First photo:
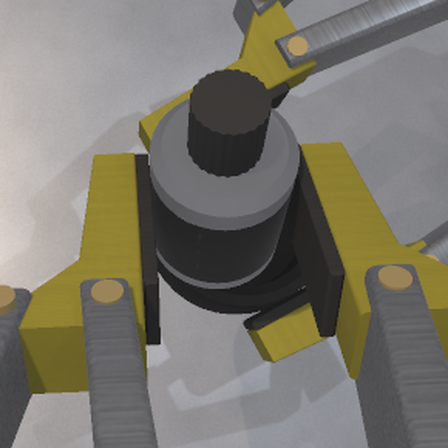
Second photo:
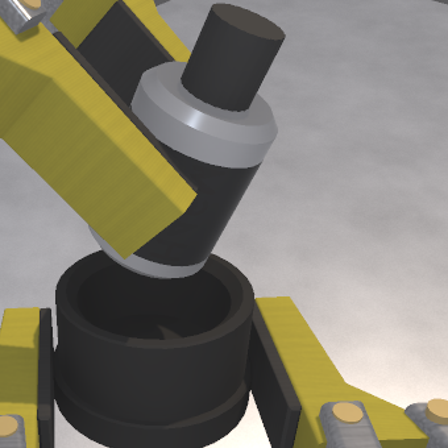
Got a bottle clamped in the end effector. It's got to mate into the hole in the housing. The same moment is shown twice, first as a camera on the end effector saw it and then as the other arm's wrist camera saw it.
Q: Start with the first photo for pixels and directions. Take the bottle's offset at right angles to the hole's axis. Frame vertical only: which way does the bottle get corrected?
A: Toward the top
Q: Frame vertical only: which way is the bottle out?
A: Toward the bottom
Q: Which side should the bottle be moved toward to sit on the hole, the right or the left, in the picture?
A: right
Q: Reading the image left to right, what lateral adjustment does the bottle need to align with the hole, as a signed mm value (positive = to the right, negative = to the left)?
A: +7.2 mm
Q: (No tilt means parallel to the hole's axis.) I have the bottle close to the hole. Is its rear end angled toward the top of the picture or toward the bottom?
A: Top
